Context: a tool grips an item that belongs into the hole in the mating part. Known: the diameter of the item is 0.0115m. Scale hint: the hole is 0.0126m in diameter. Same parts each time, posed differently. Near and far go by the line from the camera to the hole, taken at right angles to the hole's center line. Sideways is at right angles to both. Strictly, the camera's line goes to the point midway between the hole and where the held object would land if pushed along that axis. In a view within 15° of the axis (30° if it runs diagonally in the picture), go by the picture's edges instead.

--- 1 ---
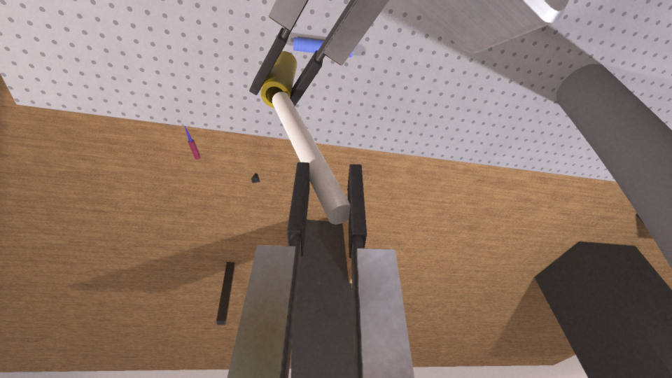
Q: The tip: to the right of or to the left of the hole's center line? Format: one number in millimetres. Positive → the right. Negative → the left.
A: 3.9
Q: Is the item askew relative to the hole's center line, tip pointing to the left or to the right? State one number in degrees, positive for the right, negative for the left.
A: -20
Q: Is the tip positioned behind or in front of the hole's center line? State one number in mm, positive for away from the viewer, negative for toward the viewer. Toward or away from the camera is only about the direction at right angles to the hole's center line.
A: 0.4
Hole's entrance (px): [275, 95]

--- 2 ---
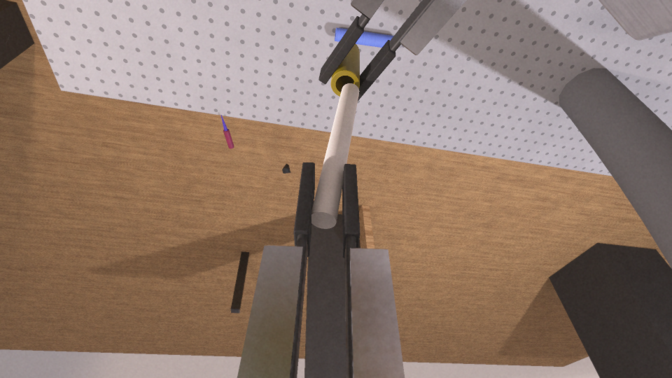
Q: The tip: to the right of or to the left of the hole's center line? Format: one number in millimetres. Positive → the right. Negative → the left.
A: 3.7
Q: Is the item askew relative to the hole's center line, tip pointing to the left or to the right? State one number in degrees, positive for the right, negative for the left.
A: 5
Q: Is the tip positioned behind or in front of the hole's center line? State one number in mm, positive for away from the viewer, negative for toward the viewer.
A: 2.5
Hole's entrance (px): [345, 84]

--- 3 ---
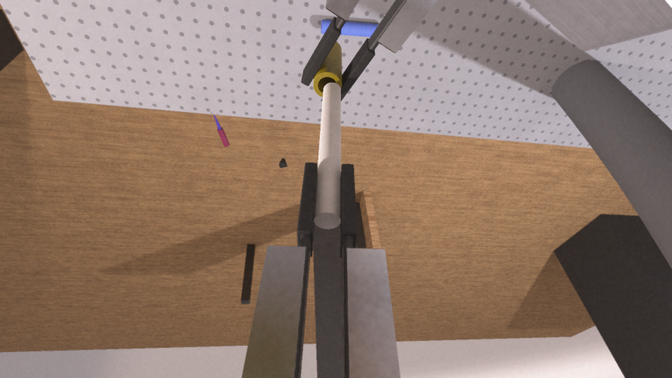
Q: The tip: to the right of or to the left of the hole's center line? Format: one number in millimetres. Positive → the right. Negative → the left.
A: 3.2
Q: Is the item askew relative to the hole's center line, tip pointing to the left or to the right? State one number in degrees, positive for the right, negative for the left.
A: 0
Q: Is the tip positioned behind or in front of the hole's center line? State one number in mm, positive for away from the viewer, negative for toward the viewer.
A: 0.3
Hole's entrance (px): [327, 85]

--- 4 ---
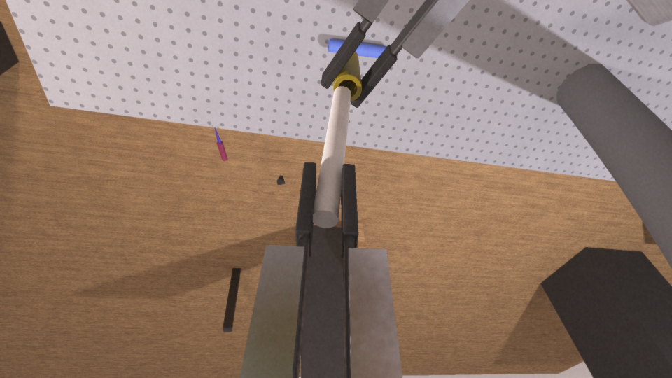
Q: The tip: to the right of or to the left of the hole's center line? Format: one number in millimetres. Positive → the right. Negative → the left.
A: -3.4
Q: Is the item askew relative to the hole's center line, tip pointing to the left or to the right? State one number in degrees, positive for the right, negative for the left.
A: 4
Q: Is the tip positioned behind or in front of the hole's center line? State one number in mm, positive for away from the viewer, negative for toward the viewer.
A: 2.0
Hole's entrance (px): [347, 88]
